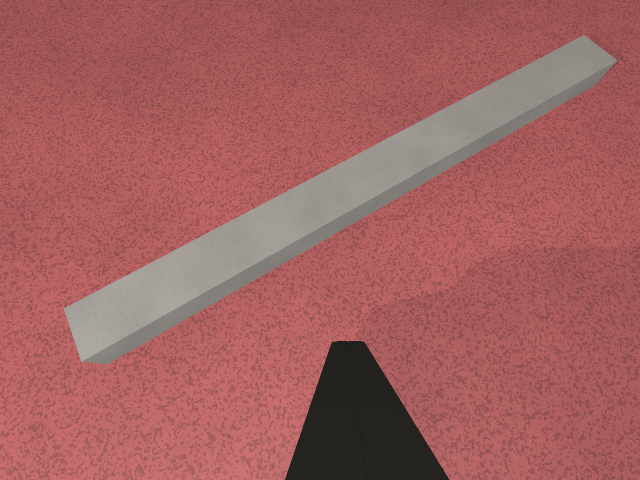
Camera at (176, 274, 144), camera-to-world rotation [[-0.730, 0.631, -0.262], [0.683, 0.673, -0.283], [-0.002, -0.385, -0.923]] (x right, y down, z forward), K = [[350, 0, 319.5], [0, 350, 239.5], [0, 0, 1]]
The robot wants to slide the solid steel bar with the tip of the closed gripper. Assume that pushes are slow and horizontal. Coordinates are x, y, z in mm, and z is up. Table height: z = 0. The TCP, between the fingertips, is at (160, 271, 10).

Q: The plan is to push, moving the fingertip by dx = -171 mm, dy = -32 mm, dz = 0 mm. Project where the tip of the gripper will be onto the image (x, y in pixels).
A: (537, 66)

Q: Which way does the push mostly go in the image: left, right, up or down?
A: up

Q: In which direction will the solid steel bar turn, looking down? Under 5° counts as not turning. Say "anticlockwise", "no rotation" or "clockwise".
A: anticlockwise
